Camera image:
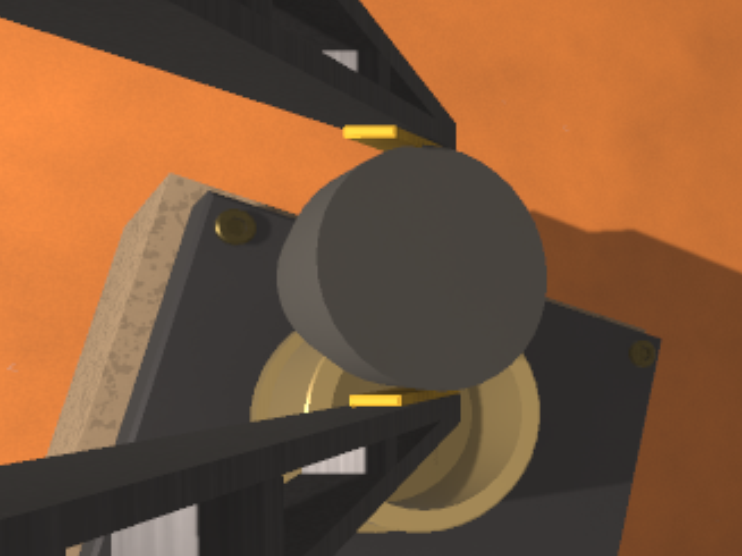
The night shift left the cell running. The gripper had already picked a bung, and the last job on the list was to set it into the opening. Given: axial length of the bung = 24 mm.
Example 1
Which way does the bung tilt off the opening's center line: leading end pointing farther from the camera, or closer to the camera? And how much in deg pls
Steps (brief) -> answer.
If it were straight, the bung would be seen about 18° from end-on
It's seen about 26° from end-on
Its back end leans 26 - 18 = 8° farther from the camera, so its leading end points closer to the camera
=> closer, 8°
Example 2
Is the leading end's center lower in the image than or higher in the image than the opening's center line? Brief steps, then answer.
Leading end at (363, 283), opening at (432, 414)
Gap along the axis ≈ 13.7 mm
Pushed straight in, it lands at (337, 292)
Its miss has a component of 135.9 px up in the image
Scale that way ≈ 5.81 px/mm
Offset = 135.9 / 5.81 = 23.4 mm
=> higher
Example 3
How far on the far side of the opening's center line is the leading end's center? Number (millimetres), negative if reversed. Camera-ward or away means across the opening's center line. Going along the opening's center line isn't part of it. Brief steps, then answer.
Leading end at (363, 283), opening at (432, 414)
Gap along the axis ≈ 13.7 mm
Pushed straight in, it lands at (337, 292)
Its miss has a component of 70.4 px closer to the camera
Scale that way ≈ 6.01 px/mm
Offset = 70.4 / 6.01 = 11.7 mm
=> -11.7
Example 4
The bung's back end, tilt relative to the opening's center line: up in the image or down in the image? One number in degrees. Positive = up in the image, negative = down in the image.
-2
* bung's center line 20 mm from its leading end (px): (429, 270)
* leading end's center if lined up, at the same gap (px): (462, 414)
